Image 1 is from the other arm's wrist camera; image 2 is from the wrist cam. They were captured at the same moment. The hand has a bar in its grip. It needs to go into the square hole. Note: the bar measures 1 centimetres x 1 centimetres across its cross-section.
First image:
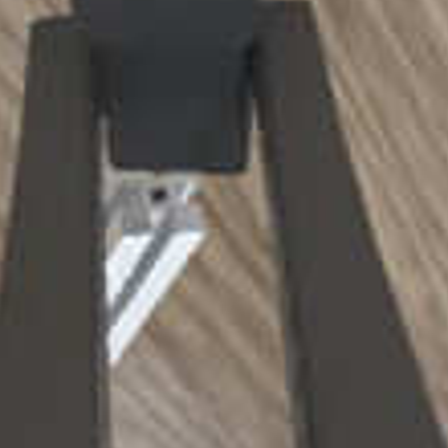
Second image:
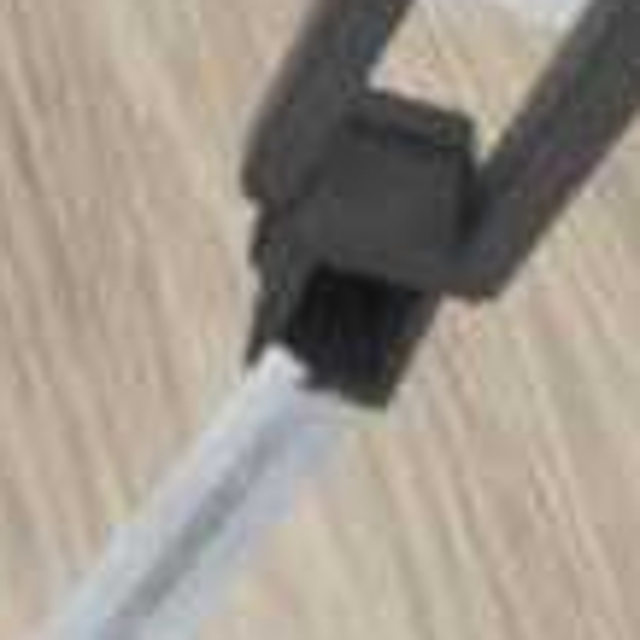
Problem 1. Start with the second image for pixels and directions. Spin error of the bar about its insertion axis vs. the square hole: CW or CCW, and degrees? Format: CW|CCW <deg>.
CW 15
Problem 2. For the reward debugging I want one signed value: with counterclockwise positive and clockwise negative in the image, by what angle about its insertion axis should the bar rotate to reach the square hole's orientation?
15°
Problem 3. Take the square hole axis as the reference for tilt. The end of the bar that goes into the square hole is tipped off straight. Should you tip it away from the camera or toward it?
away
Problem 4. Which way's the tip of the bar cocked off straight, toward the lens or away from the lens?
Toward
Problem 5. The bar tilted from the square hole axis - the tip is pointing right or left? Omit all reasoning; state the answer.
right
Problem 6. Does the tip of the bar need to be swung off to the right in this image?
No.
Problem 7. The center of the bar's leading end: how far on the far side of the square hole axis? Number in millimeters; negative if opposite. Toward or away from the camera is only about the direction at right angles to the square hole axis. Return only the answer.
0
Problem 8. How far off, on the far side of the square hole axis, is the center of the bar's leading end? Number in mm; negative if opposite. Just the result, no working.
0
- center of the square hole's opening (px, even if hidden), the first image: [184, 119]
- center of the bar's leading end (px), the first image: [158, 194]
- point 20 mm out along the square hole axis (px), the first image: [192, 223]
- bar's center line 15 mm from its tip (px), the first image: [131, 240]
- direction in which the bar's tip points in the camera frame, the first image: [0.27, -0.50, -0.83]
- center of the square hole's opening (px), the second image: [345, 325]
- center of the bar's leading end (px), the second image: [285, 418]
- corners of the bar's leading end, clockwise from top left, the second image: [274, 345], [360, 417], [295, 487], [213, 418]
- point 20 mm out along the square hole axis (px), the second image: [332, 437]
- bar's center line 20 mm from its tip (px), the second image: [184, 545]
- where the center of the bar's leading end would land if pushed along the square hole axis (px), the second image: [298, 327]
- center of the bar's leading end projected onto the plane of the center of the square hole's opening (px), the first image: [149, 108]
